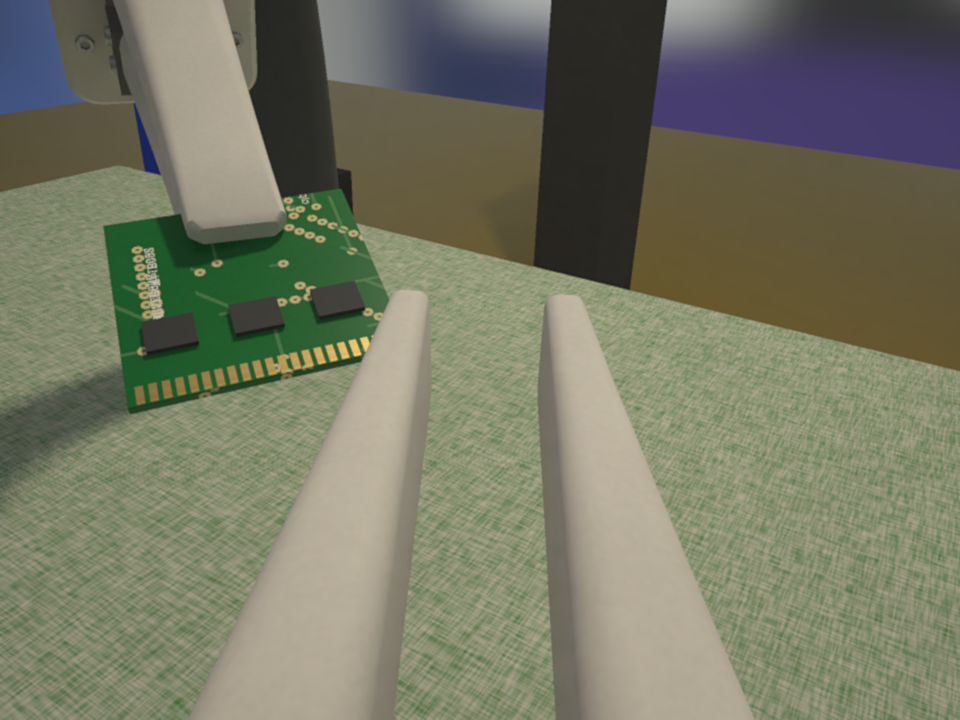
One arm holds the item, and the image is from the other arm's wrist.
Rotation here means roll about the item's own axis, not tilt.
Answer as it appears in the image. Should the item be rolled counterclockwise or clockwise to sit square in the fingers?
clockwise
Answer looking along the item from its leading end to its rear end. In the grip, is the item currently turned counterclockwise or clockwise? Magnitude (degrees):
counterclockwise, 5°
